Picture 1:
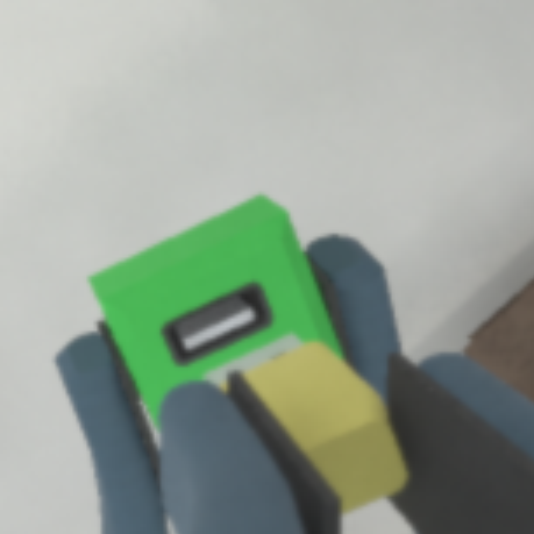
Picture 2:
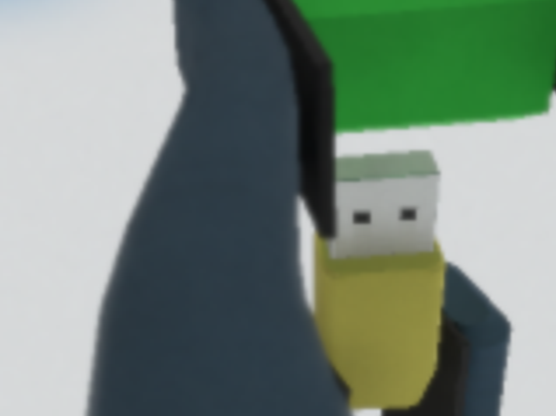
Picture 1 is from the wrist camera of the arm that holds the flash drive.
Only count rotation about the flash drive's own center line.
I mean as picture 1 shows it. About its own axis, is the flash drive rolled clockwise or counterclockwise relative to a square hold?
counterclockwise
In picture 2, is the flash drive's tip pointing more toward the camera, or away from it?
toward
